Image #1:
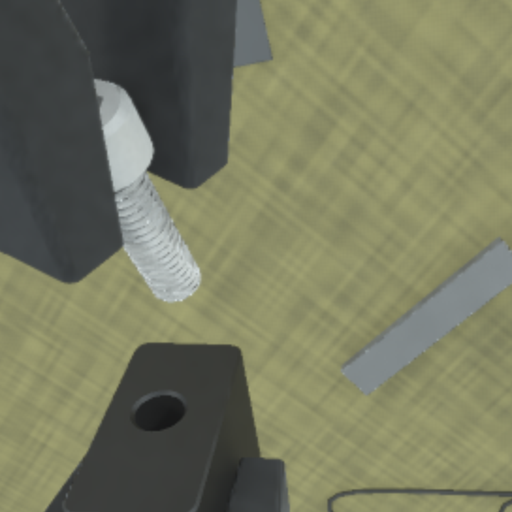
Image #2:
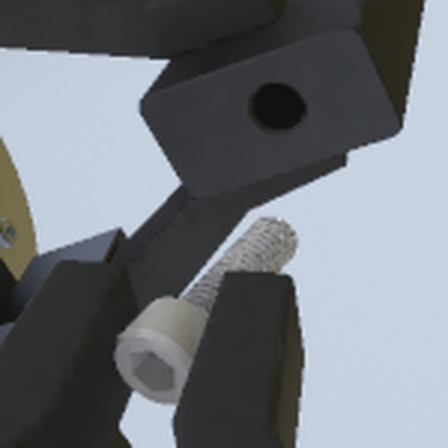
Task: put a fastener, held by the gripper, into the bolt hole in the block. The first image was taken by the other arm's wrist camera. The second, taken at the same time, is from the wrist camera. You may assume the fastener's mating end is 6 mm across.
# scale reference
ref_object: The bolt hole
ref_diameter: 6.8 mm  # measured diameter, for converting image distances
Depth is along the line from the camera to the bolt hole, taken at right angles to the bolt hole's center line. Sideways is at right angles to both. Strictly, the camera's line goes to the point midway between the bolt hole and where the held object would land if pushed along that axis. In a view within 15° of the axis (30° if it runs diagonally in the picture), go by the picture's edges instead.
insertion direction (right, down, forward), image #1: [-0.01, 0.73, 0.69]
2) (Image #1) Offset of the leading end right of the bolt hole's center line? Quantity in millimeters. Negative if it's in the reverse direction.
6.6
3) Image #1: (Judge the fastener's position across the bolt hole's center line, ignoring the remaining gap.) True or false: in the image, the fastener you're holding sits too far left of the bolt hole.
False
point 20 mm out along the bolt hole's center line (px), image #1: [119, 294]
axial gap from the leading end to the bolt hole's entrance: 21.2 mm
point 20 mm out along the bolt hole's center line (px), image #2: [243, 185]
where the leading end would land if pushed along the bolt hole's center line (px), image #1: [208, 406]
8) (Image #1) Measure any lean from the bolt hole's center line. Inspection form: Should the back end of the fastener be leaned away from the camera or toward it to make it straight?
The back end should be leaned 13.3° away from the camera.
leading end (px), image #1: [177, 282]
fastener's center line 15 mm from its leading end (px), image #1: [120, 187]
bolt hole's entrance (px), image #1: [158, 410]
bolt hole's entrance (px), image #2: [277, 109]
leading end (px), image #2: [276, 236]
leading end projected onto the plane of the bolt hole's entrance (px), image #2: [307, 149]
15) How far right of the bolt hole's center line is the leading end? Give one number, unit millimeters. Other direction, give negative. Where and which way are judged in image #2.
5.5
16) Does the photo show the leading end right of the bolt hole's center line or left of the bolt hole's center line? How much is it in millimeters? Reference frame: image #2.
right, 5.5 mm
